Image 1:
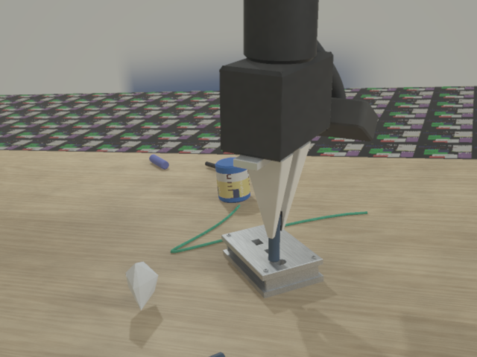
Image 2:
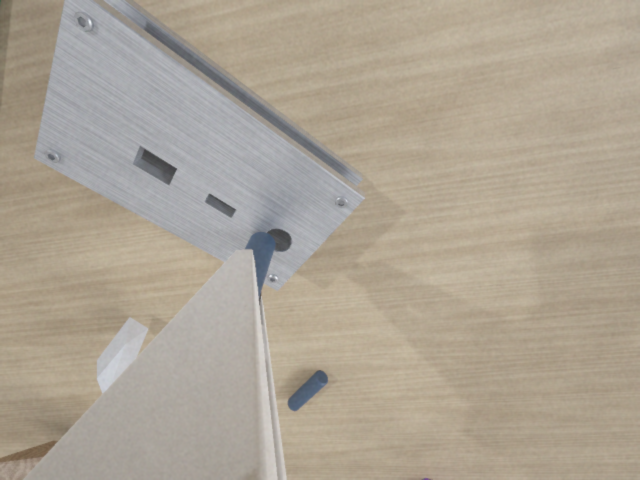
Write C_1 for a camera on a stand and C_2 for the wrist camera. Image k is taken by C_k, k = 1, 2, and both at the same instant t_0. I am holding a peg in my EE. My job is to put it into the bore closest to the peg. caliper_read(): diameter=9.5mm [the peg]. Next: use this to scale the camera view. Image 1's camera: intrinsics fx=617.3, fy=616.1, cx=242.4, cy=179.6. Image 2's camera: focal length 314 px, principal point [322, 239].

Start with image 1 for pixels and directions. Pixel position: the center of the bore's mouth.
[280, 262]
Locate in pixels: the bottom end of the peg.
[273, 260]
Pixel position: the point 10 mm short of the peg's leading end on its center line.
[274, 249]
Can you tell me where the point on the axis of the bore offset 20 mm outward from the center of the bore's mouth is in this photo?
[278, 239]
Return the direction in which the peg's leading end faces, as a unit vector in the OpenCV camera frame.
[-0.01, 0.97, 0.23]
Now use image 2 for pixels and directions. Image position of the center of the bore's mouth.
[277, 240]
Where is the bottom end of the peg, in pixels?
[262, 242]
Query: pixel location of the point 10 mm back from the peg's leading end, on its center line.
[257, 256]
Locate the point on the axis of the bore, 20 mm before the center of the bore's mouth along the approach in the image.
[266, 278]
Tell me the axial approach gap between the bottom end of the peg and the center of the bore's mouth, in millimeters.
1
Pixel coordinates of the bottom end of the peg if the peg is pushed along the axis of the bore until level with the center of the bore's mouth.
[263, 241]
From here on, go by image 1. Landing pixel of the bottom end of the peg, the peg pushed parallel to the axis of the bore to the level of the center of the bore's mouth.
[273, 261]
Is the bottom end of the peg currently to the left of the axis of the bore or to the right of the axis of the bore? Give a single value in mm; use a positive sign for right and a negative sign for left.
-5
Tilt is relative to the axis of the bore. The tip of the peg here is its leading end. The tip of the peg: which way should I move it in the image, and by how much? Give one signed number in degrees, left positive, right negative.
-5.2°
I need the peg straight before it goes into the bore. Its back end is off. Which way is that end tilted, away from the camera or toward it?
Away from the camera.
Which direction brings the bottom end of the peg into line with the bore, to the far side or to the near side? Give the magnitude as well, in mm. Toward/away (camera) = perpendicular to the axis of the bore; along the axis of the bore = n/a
2 mm to the near side
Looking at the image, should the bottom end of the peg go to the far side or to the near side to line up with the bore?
Near side
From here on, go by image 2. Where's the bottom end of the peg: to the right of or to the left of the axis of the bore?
Left
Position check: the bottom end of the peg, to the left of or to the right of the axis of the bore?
Left
